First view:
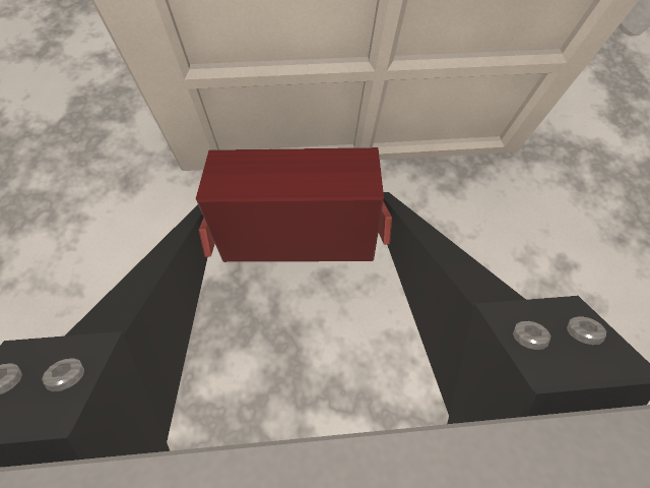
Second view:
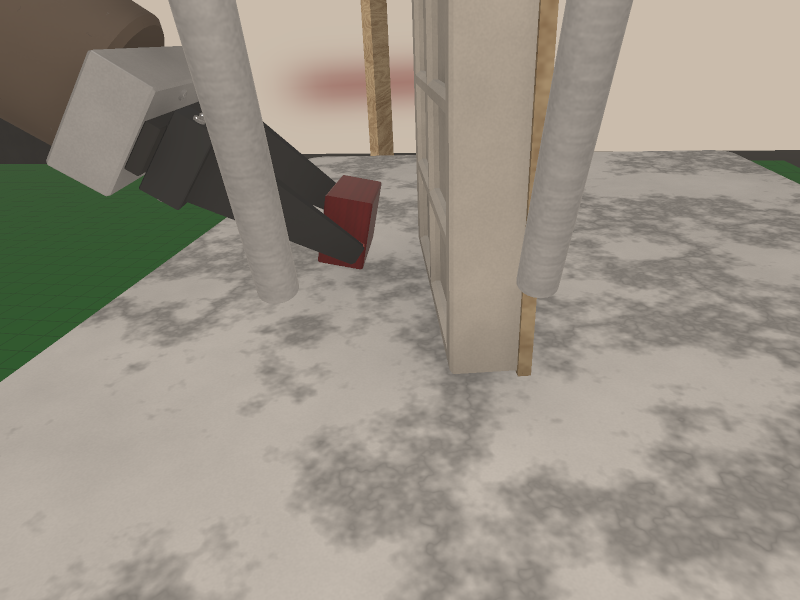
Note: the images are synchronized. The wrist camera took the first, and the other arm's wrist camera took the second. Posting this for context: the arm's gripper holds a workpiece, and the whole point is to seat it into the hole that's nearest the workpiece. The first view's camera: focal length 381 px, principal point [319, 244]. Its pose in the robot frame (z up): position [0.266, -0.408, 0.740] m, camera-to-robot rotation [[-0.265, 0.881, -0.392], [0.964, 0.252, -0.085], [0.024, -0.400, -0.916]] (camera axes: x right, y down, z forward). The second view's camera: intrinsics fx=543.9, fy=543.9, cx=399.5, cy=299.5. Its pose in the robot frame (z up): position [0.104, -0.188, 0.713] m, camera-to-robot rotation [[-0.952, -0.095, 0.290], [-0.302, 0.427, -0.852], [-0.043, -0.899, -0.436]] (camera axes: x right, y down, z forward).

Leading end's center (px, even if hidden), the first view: [297, 184]
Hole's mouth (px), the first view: [285, 126]
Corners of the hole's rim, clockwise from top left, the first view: [196, 93], [366, 85], [354, 152], [219, 159]
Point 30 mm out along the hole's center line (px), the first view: [289, 197]
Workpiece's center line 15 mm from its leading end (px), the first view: [294, 218]
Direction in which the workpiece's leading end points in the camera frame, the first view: [0.01, -0.81, 0.58]
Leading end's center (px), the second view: [372, 223]
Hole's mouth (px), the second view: [423, 220]
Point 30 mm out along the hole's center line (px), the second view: [364, 223]
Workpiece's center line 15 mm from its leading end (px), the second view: [343, 217]
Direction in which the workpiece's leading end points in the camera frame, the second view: [0.98, 0.17, 0.02]
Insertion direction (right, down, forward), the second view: [1.00, -0.06, 0.02]
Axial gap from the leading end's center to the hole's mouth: 25.7 mm
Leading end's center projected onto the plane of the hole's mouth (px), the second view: [424, 220]
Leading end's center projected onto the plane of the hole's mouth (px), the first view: [292, 124]
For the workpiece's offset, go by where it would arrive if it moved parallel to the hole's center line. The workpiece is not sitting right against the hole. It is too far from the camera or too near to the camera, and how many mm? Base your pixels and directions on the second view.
Too near to the camera, by 2.9 mm.
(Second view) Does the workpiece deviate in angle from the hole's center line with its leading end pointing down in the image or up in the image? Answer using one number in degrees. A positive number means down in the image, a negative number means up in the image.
13.2
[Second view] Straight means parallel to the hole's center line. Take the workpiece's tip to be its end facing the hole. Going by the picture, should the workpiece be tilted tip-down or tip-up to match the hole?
tip-up
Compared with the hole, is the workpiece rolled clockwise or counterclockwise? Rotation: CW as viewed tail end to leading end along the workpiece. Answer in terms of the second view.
Counterclockwise
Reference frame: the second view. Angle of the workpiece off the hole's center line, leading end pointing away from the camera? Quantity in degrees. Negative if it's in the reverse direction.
-1.9
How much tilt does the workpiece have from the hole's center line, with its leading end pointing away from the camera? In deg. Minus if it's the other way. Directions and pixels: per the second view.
-1.9
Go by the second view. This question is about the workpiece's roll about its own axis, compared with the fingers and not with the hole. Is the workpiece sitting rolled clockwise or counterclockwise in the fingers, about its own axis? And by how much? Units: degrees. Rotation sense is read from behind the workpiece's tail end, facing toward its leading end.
2.0° counterclockwise
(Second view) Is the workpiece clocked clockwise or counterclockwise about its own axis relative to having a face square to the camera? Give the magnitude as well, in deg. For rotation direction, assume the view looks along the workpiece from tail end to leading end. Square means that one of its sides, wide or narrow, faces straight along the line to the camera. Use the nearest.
15.5° clockwise
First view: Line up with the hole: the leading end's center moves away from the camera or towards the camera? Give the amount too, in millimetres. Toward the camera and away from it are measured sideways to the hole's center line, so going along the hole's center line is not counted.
1.1 mm away
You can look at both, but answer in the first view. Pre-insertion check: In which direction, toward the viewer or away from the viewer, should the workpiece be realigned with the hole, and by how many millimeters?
Away from the viewer, 1.1 mm
